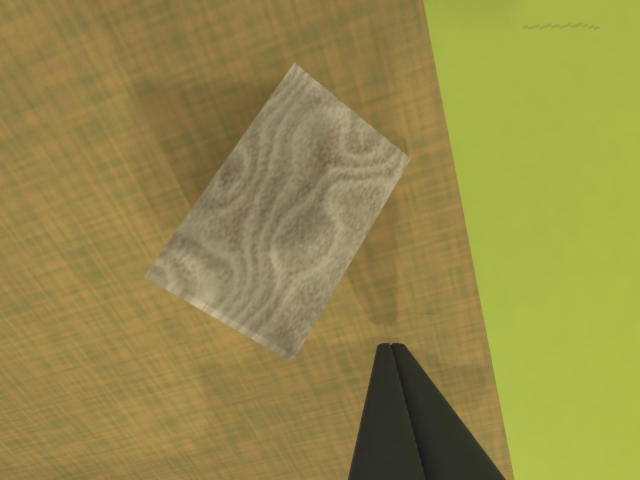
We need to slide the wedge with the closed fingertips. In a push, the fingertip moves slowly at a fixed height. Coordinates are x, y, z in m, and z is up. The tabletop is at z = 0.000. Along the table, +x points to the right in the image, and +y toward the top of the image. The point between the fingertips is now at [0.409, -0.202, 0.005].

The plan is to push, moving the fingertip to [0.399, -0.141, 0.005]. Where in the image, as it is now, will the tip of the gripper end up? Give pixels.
[372, 176]

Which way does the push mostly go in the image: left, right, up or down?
up

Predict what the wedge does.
It slides, and turns counterclockwise by about 25° (seen from above).
